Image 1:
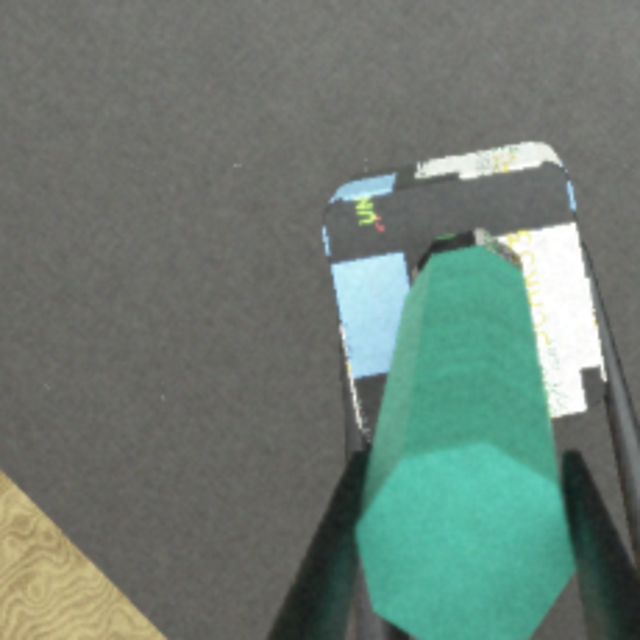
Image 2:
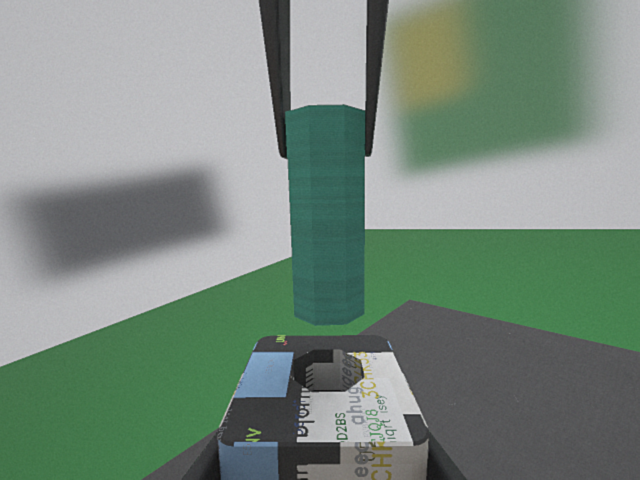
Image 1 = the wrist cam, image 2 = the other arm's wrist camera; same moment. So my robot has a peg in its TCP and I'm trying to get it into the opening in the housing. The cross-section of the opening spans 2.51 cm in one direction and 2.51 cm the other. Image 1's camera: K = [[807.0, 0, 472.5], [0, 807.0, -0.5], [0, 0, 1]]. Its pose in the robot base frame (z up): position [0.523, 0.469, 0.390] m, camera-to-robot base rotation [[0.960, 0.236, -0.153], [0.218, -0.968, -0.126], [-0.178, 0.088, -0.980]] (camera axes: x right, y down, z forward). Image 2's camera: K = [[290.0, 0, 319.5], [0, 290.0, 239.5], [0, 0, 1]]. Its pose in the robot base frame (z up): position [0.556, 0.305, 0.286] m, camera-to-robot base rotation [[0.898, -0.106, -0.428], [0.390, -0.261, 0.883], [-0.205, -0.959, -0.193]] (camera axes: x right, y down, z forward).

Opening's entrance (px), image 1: (469, 289)
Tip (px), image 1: (469, 308)
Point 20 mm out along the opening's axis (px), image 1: (469, 326)
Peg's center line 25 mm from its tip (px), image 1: (468, 373)
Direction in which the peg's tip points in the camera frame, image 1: [0.00, -0.04, 1.00]
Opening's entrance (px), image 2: (327, 368)
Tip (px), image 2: (328, 309)
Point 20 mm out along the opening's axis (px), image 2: (327, 314)
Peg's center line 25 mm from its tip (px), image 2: (327, 240)
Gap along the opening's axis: 0.0204 m
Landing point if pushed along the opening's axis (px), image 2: (328, 362)
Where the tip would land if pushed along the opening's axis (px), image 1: (469, 272)

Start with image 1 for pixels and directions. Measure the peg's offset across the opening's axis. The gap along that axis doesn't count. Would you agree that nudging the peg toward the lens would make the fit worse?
Yes

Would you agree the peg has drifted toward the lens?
Yes

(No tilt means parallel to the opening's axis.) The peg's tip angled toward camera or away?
toward

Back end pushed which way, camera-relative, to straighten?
Toward the camera.
